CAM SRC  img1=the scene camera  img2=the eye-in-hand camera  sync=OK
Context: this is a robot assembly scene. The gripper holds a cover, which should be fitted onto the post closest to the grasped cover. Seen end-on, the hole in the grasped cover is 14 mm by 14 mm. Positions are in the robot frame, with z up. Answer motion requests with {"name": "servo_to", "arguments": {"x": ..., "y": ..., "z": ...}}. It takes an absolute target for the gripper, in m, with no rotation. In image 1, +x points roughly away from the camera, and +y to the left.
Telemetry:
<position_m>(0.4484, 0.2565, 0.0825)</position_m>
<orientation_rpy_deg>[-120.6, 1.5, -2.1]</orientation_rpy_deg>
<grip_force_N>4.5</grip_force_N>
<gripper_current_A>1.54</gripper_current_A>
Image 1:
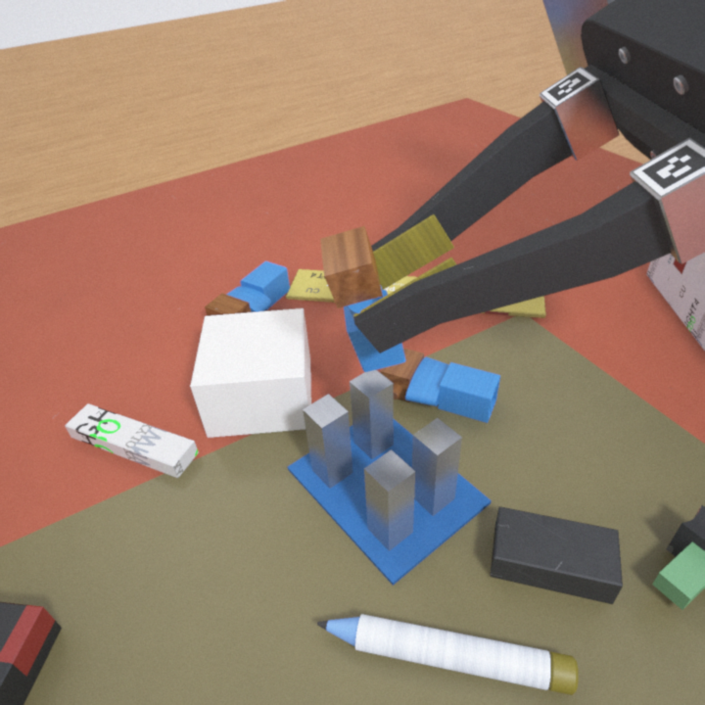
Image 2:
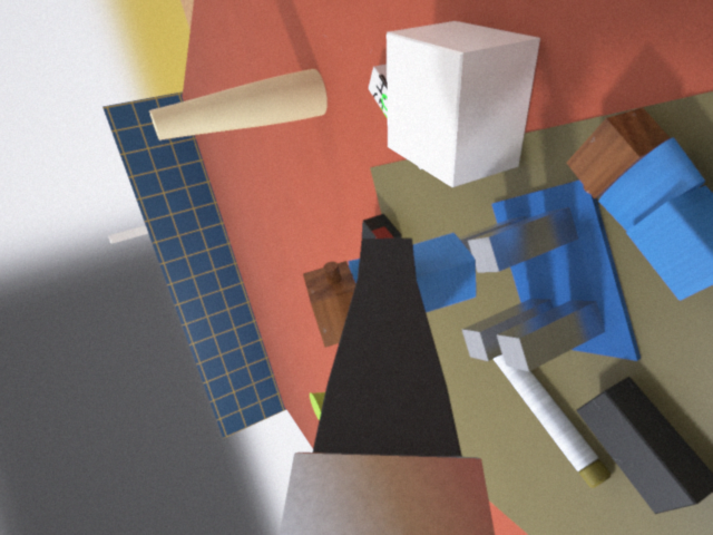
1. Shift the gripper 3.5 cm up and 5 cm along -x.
{"name": "servo_to", "arguments": {"x": 0.3984, "y": 0.2565, "z": 0.1175}}

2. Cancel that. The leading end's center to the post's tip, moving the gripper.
{"name": "servo_to", "arguments": {"x": 0.4445, "y": 0.2619, "z": 0.0696}}
